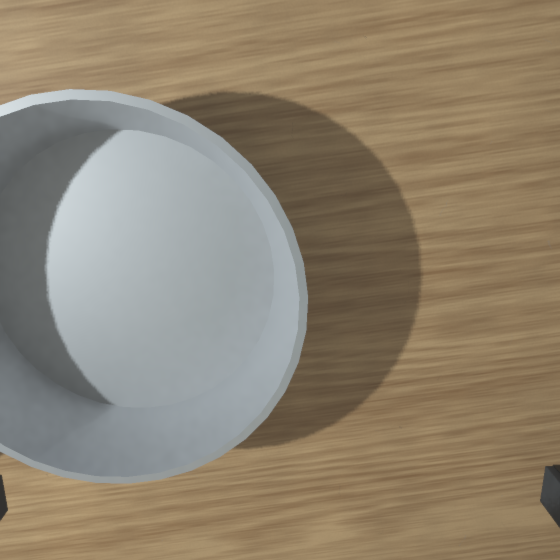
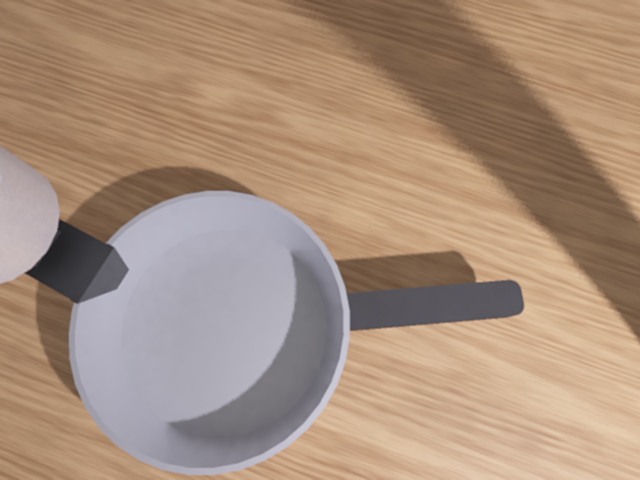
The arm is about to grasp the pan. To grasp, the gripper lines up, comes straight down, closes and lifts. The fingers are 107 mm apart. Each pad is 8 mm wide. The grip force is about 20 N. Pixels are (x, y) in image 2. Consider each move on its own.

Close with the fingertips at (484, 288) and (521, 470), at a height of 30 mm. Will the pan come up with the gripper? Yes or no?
No

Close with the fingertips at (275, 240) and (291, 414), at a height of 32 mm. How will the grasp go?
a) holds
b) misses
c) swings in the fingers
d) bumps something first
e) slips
d
